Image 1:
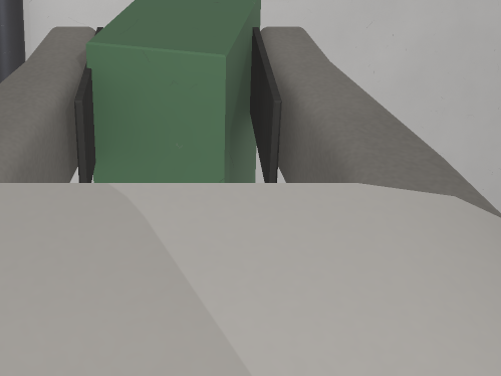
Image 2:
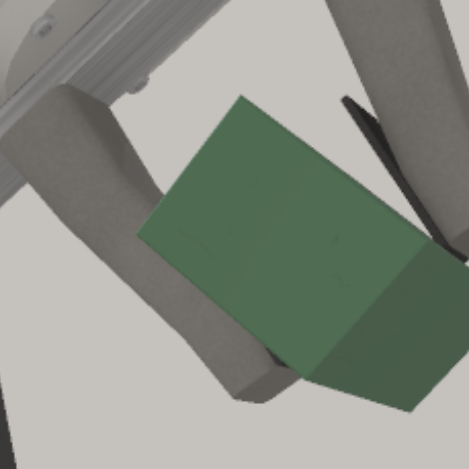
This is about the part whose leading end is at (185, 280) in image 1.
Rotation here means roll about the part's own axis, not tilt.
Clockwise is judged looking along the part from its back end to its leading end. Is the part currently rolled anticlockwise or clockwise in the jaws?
Clockwise
